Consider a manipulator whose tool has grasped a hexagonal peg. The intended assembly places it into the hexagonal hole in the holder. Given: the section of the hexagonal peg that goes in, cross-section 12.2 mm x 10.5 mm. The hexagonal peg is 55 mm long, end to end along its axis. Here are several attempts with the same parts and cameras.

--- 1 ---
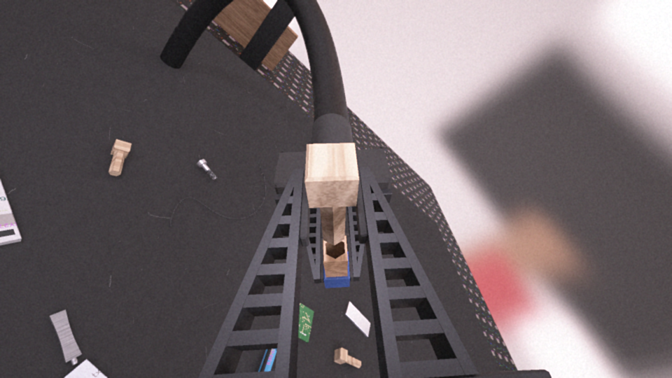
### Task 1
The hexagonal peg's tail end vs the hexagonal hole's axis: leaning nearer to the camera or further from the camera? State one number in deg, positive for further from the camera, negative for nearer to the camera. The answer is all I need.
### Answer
0
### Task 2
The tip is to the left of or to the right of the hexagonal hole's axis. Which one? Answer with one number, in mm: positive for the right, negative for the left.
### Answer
0
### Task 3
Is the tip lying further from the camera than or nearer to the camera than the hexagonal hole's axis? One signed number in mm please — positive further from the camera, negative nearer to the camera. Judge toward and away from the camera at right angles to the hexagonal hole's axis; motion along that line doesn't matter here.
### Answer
0

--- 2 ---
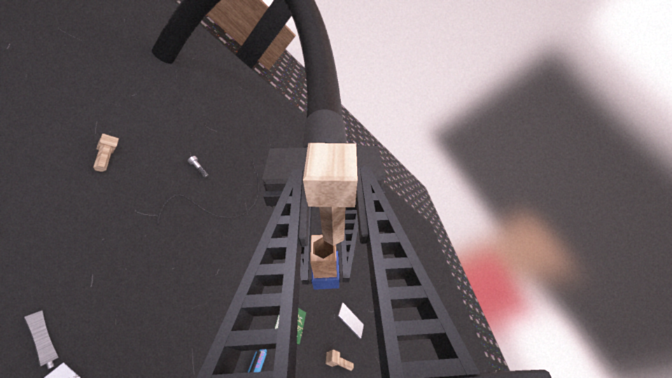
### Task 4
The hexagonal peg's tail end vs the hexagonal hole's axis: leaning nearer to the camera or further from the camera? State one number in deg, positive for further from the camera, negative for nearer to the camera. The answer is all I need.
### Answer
0
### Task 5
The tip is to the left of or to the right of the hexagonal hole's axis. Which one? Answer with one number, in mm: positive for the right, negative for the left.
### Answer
6
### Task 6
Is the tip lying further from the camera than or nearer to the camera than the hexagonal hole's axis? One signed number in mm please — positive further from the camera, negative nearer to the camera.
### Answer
2

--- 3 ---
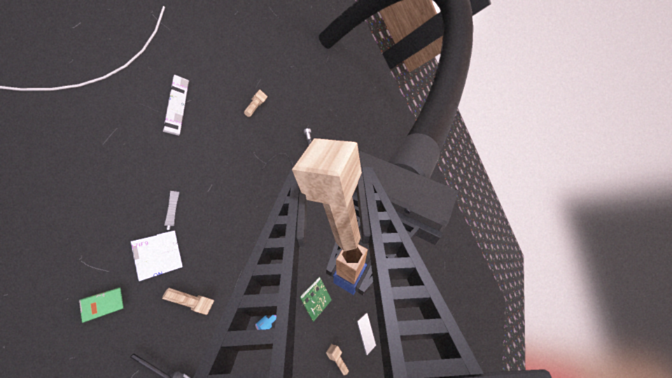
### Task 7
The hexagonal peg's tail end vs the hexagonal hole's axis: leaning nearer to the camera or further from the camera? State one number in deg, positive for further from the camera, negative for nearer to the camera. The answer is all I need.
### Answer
5
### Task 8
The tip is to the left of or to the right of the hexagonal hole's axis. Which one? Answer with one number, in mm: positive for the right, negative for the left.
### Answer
-3
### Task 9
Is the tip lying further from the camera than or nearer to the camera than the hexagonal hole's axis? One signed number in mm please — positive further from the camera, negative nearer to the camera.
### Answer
-5

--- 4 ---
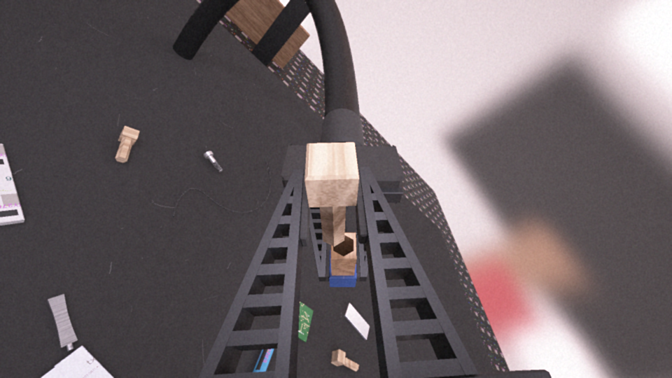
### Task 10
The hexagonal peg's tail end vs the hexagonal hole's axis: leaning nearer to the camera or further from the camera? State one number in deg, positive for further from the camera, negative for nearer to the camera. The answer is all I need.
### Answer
1
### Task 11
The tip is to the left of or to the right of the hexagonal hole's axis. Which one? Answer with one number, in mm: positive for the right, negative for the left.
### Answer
-5
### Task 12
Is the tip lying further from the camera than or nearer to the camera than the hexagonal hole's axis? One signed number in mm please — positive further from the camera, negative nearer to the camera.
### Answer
1

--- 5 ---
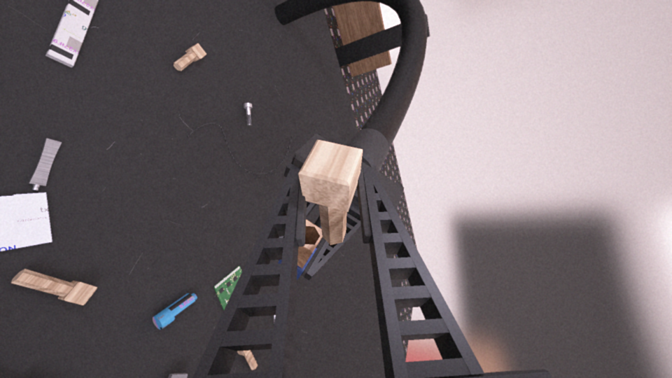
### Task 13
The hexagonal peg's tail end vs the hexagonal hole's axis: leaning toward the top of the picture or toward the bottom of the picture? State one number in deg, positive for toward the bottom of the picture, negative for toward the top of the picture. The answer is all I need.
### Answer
0
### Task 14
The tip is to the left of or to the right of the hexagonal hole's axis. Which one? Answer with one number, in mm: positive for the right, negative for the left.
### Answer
10
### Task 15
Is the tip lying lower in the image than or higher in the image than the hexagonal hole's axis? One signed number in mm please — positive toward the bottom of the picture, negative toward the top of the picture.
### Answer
5

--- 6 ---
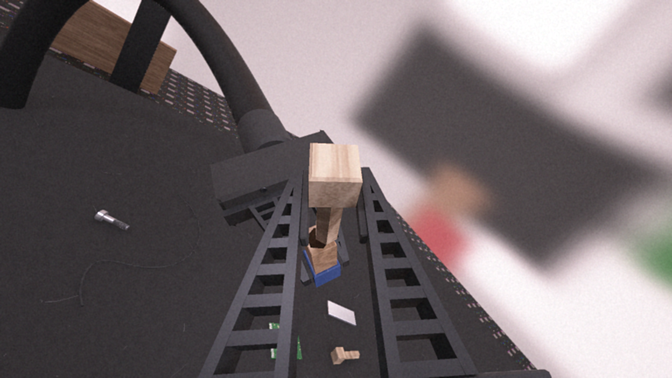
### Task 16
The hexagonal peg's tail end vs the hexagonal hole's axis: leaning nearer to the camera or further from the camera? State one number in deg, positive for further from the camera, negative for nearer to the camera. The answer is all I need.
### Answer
-1
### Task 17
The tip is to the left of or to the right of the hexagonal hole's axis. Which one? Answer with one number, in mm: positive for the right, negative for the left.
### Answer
4
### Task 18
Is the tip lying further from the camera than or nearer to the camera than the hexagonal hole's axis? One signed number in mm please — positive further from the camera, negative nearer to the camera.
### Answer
2
